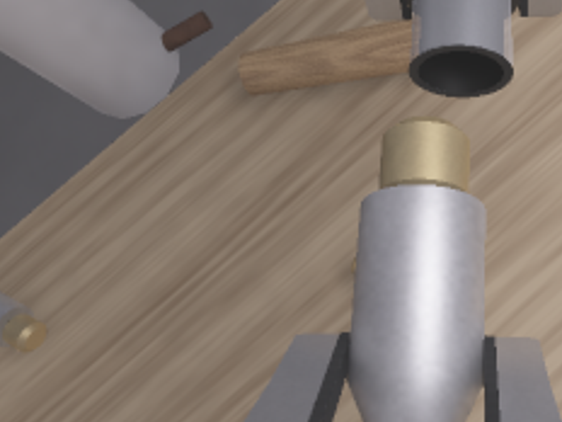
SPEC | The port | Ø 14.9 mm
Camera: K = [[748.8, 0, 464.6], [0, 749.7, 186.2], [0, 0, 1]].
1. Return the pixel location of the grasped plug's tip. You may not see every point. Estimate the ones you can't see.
(426, 130)
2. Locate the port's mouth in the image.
(460, 73)
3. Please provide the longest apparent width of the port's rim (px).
85 px
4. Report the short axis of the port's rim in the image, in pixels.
42 px
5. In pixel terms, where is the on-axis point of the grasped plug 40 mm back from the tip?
(415, 377)
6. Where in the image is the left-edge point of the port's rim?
(418, 71)
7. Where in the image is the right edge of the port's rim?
(503, 74)
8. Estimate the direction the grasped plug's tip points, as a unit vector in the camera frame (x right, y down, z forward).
[0.02, -0.92, 0.39]
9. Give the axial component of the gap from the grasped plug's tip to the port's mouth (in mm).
11.9 mm
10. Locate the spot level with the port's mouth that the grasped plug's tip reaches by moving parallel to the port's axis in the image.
(429, 67)
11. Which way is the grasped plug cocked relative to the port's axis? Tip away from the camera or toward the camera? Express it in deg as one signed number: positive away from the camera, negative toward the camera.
2.2
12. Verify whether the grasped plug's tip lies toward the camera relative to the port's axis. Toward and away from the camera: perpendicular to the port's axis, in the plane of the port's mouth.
Yes
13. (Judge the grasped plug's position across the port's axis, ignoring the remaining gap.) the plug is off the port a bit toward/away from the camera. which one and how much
toward, 1.7 mm
